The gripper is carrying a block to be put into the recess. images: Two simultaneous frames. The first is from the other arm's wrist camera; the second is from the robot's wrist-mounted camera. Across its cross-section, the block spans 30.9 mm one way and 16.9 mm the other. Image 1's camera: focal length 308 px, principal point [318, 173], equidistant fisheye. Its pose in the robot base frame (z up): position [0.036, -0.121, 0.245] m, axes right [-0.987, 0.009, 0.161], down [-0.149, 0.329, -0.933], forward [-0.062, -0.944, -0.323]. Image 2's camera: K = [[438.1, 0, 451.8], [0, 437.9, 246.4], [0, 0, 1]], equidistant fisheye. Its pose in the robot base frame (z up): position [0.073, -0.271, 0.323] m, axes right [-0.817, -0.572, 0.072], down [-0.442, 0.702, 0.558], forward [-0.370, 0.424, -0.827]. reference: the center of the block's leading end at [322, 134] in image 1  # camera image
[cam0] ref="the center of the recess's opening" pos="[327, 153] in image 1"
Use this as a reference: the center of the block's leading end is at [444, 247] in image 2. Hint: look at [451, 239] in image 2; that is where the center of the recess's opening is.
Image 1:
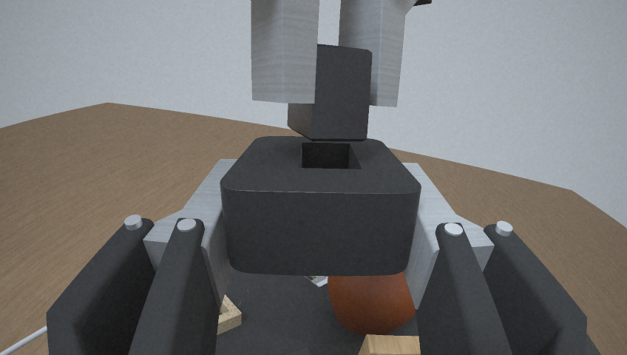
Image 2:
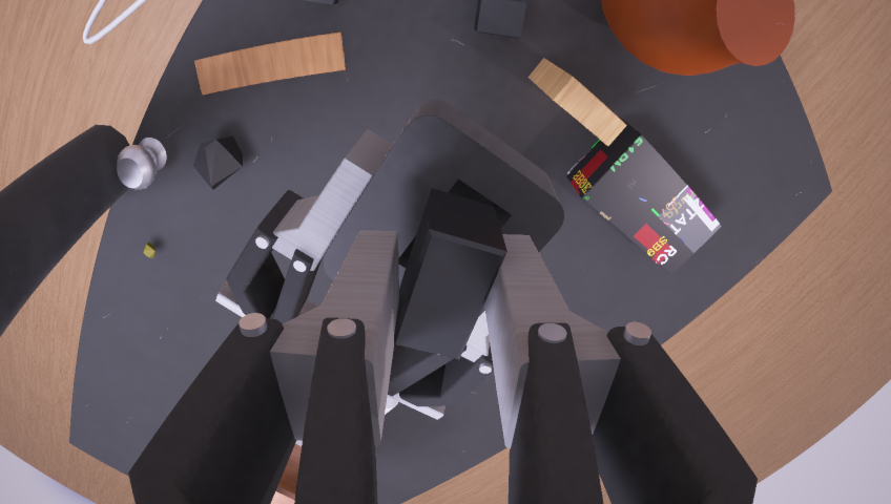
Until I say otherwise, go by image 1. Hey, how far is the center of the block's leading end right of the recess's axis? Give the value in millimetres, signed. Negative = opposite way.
-2

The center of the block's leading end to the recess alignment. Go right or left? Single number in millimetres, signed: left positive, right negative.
-2

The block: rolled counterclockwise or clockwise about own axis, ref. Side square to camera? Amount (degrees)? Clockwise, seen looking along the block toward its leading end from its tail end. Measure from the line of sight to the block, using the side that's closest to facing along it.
counterclockwise, 18.5°

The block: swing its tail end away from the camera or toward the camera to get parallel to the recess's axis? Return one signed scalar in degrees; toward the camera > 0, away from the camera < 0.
3.8

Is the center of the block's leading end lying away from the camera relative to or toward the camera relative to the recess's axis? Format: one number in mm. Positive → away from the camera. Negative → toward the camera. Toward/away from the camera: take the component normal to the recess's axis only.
0

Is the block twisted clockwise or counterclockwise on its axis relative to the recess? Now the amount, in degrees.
counterclockwise, 16.6°

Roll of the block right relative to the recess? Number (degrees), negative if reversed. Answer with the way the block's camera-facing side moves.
16.6

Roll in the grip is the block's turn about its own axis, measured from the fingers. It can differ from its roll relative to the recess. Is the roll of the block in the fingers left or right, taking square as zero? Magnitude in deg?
left, 15.8°
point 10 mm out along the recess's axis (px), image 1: [328, 123]
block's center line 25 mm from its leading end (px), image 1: [326, 57]
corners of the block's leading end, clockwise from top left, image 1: [290, 128], [329, 128], [362, 141], [312, 141]
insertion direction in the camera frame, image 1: [-0.03, 0.95, 0.32]
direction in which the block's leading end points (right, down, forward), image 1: [-0.05, 0.96, 0.26]
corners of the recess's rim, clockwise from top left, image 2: [458, 178], [512, 215], [446, 292], [395, 262]
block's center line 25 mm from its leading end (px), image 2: [445, 298]
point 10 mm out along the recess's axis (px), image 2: [450, 257]
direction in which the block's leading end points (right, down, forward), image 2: [-0.02, -0.45, 0.89]
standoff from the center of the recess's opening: 7 mm
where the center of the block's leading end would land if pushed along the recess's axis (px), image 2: [446, 235]
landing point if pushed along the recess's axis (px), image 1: [321, 153]

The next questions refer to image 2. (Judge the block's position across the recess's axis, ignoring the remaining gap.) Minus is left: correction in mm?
2 mm

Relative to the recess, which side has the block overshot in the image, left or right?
Left

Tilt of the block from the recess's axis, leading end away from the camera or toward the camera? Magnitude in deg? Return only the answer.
away, 2.5°

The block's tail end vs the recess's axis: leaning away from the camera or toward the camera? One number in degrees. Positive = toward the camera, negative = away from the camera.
2.5
